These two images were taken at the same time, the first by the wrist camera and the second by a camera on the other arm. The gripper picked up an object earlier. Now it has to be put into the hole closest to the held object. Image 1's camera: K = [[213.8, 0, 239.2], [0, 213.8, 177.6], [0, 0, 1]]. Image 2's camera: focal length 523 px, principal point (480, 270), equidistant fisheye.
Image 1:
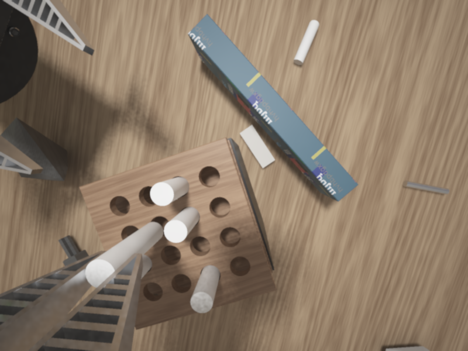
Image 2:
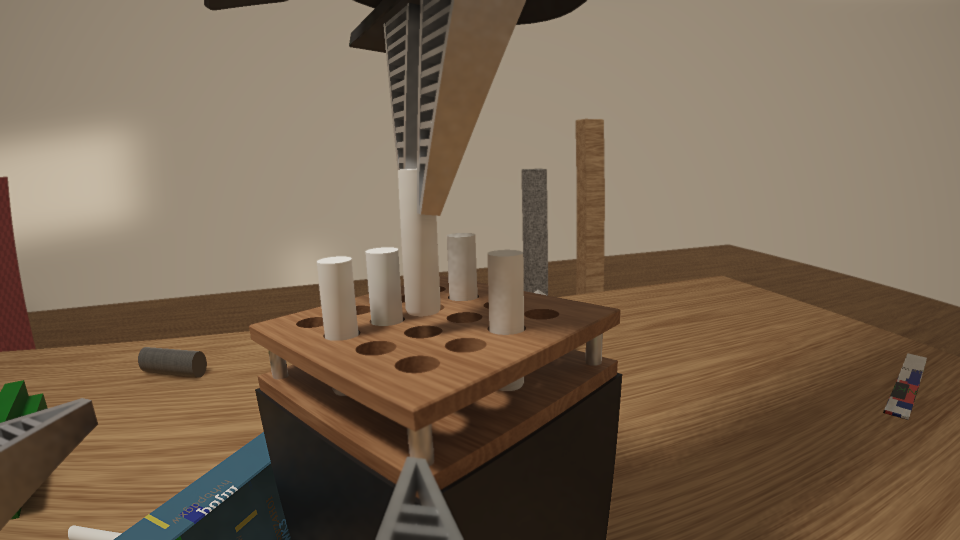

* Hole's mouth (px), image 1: (160, 226)
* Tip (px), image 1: (154, 230)
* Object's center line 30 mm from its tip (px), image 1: (114, 262)
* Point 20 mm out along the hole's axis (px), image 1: (139, 242)
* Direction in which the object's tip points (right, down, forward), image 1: [0.04, -0.10, 0.99]
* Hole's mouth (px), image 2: (423, 331)
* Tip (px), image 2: (423, 311)
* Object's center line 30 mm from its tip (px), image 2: (417, 195)
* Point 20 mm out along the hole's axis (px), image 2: (418, 257)
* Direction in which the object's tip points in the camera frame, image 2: [0.03, 0.98, 0.22]
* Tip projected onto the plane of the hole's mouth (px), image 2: (424, 331)
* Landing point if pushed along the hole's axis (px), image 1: (159, 226)
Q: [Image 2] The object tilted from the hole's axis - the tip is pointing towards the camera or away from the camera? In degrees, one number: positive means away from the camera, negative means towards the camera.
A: 0
